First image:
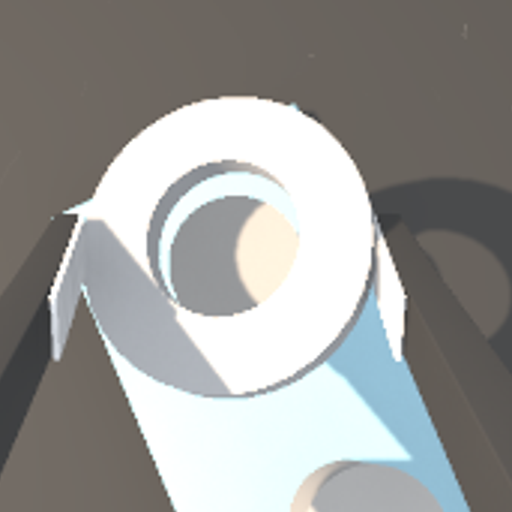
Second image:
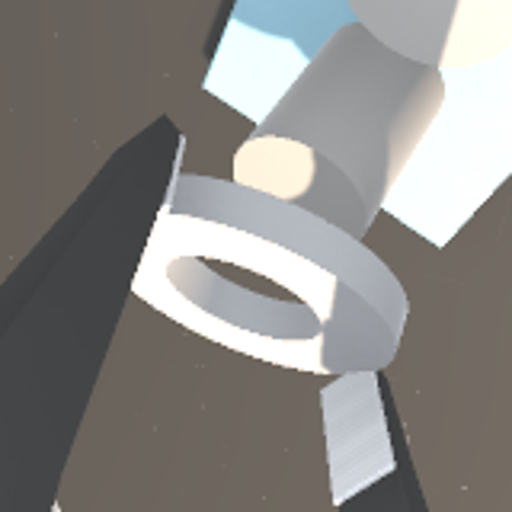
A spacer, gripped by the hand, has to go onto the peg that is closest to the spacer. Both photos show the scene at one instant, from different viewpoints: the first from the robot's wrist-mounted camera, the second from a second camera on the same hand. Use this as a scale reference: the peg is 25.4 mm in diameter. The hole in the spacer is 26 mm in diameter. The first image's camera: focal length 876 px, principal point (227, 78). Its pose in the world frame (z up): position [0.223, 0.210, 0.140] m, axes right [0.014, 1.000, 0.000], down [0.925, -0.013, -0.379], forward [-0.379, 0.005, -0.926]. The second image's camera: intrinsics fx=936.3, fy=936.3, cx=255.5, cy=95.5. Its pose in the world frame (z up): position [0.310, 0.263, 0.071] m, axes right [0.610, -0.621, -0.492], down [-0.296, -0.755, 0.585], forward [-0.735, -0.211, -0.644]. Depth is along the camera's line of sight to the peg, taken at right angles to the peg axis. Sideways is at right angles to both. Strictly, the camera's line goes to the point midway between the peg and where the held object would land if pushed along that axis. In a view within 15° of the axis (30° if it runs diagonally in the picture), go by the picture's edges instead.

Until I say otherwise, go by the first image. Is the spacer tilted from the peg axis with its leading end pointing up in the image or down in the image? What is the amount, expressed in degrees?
down, 3 degrees
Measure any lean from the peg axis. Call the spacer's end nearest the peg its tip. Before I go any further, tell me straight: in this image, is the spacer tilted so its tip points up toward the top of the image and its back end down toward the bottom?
No
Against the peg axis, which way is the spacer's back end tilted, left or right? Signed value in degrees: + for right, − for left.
-15
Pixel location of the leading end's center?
(231, 246)
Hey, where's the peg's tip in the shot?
(236, 262)
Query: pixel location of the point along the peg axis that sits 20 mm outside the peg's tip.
(237, 239)
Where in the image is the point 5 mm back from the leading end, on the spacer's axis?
(224, 238)
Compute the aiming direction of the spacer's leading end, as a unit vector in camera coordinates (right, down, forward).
[0.25, 0.42, 0.87]
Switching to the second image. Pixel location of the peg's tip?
(297, 196)
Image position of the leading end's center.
(257, 262)
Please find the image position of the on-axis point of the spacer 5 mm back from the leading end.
(246, 290)
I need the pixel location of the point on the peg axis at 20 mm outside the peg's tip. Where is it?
(238, 280)
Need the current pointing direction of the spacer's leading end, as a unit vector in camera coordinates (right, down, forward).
[0.36, -0.77, 0.52]
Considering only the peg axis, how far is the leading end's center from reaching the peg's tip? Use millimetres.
14.9 mm
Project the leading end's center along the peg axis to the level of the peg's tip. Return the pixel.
(301, 200)
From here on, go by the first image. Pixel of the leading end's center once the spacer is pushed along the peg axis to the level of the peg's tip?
(231, 262)
